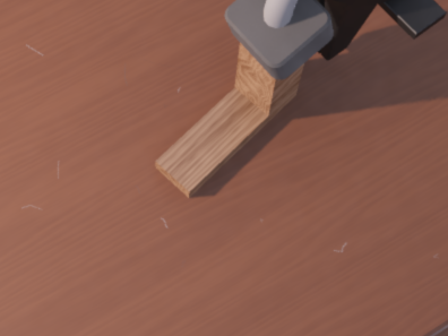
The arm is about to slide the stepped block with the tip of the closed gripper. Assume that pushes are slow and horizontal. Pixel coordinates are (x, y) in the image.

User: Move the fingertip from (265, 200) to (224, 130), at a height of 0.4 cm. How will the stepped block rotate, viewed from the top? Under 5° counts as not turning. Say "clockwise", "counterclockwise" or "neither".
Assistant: clockwise
